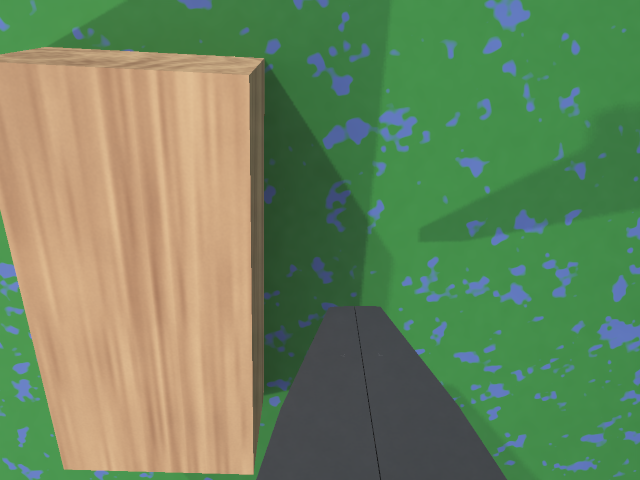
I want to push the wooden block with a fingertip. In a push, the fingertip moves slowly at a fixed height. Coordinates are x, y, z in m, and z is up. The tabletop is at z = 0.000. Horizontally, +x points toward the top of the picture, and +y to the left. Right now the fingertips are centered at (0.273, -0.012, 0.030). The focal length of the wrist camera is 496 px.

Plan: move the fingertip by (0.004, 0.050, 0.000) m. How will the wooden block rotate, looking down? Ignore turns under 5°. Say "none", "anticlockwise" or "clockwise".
none

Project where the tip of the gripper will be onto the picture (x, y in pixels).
(182, 302)

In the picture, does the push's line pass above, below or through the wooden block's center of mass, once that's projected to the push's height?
Through it
